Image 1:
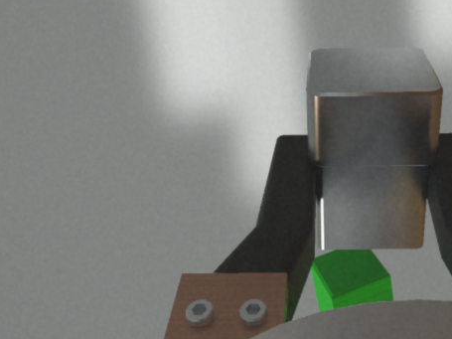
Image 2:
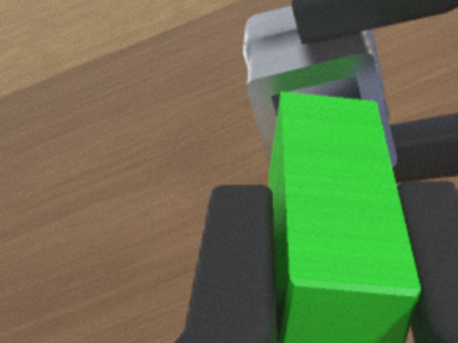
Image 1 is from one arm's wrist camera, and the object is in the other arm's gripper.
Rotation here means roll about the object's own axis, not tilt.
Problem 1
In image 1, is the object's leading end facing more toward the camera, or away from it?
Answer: toward
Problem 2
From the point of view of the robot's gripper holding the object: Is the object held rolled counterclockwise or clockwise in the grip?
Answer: clockwise
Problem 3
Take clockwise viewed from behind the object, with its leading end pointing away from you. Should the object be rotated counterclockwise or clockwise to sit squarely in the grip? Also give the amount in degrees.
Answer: 8 degrees counterclockwise
